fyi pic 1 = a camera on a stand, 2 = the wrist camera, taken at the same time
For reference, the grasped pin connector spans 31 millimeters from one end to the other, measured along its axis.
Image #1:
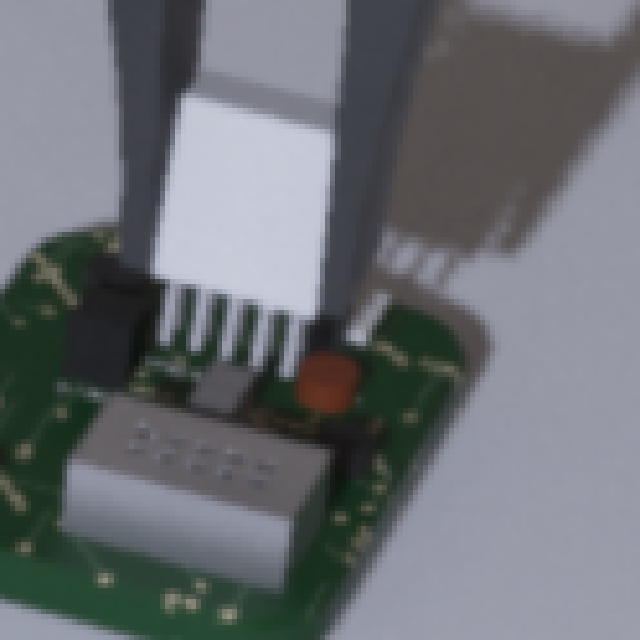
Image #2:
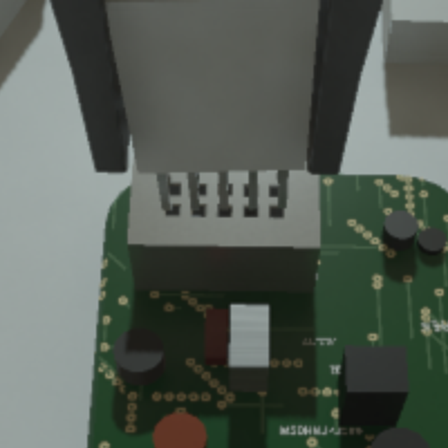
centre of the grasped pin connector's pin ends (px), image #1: [230, 350]
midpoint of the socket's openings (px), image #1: [201, 456]
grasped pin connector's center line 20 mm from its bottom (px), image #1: [259, 190]
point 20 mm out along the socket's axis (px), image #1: [220, 304]
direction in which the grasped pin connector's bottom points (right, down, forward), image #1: [-0.09, 0.87, 0.48]
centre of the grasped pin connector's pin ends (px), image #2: [224, 193]
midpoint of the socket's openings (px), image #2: [225, 200]
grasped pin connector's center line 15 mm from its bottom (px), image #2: [219, 99]
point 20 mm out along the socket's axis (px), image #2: [223, 73]
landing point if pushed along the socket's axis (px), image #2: [225, 246]
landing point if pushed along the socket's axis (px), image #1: [221, 422]
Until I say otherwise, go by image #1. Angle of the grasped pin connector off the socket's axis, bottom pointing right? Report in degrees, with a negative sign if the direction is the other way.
-3
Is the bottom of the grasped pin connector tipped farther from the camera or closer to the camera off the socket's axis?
closer
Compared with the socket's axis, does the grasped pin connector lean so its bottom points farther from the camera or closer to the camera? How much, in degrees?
5° closer
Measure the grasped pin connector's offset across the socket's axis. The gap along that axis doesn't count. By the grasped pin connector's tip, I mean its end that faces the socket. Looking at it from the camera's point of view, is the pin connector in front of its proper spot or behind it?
behind
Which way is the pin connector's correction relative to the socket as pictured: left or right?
Left
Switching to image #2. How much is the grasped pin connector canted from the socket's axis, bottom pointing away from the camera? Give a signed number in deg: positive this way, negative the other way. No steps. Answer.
5
